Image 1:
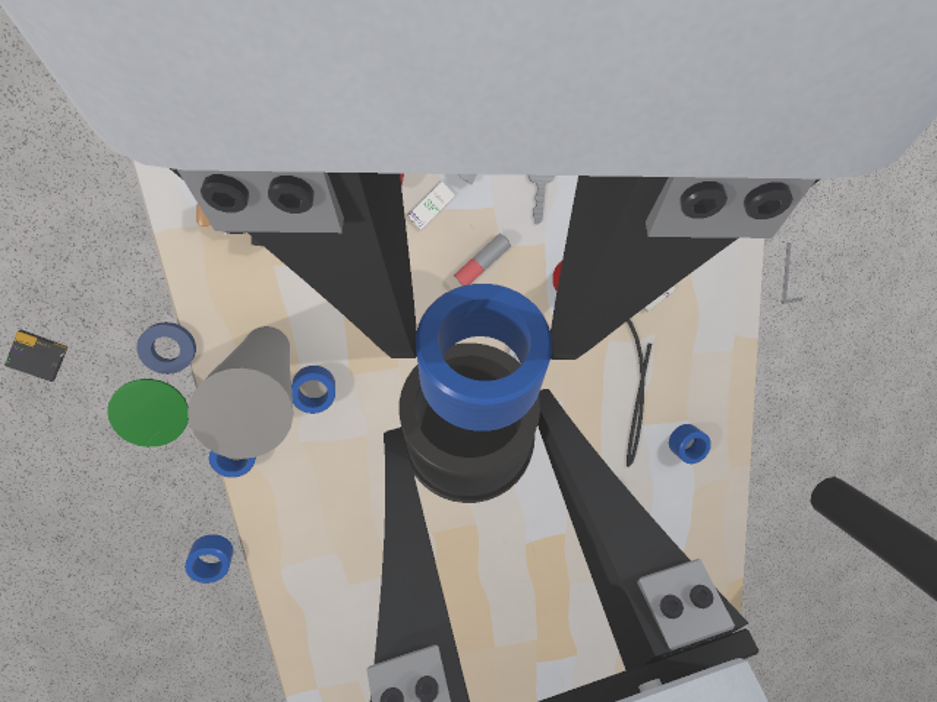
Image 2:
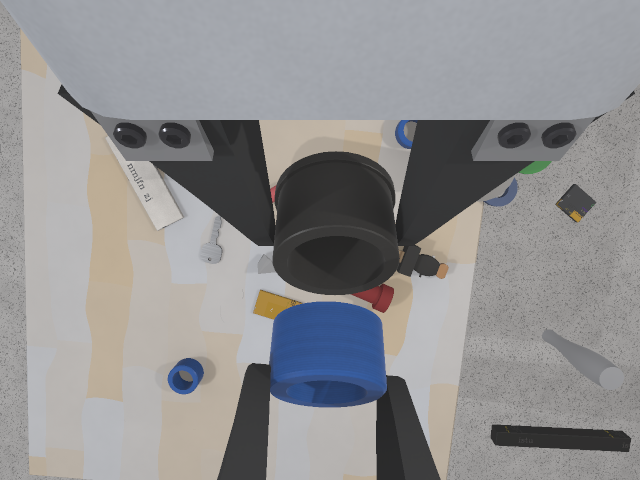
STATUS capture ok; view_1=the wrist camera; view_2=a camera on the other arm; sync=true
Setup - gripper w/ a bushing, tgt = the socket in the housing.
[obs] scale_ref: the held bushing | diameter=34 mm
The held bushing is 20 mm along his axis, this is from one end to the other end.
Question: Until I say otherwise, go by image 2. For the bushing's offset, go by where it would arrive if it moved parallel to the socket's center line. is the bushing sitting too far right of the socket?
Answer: no
